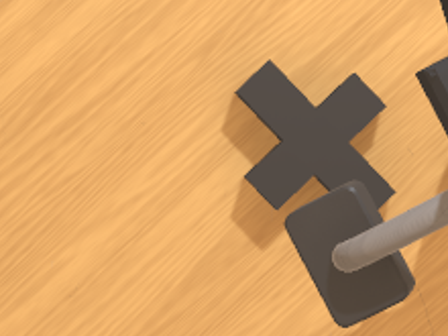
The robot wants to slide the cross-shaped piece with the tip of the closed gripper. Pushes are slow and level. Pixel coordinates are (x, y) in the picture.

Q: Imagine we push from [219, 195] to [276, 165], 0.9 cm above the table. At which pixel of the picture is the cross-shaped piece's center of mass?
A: [314, 141]

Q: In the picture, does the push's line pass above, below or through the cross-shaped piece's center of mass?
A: Through it

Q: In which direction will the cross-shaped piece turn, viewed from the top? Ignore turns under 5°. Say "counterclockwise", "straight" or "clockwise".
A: straight
